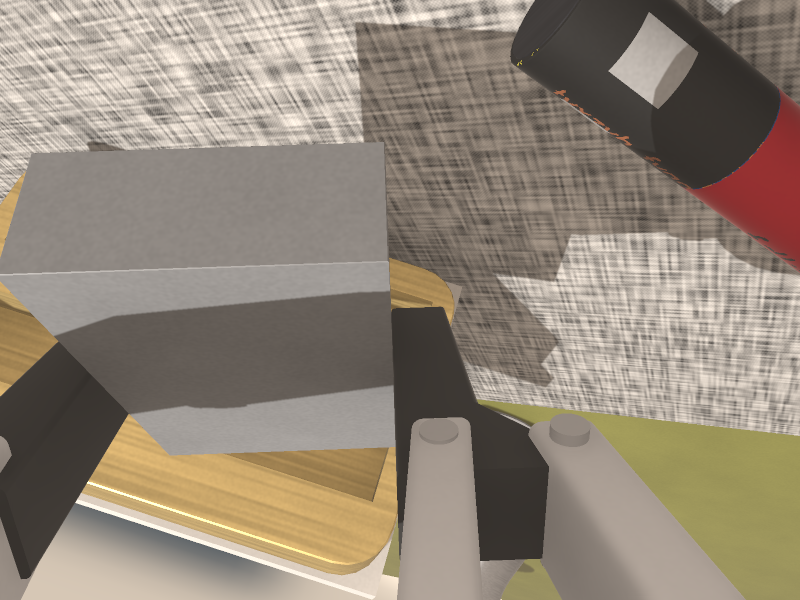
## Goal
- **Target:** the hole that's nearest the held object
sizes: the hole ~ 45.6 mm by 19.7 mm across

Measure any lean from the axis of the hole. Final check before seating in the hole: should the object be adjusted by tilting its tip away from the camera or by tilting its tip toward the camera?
It should be adjusted by tilting its tip 3° away from the camera.
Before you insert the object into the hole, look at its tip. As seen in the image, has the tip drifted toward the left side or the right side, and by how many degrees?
The right side, 8 degrees
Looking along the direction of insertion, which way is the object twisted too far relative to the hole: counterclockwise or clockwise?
counterclockwise
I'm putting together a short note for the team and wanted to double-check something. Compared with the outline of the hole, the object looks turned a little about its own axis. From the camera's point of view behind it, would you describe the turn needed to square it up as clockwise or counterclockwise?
Clockwise
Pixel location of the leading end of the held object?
(285, 407)
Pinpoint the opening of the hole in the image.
(289, 428)
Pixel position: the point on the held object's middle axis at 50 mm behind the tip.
(230, 275)
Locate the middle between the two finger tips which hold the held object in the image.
(266, 348)
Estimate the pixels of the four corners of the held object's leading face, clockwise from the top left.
(181, 371), (393, 363), (396, 447), (170, 455)
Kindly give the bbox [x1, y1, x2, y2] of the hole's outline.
[174, 358, 397, 501]
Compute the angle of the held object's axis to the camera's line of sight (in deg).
23 degrees
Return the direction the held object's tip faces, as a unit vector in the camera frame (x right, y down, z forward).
[0.01, 0.50, 0.87]
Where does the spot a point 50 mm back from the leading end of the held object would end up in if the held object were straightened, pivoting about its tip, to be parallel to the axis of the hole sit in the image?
(280, 288)
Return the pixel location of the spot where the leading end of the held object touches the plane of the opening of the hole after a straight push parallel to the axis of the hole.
(286, 435)
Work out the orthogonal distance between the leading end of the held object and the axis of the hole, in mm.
1.9 mm
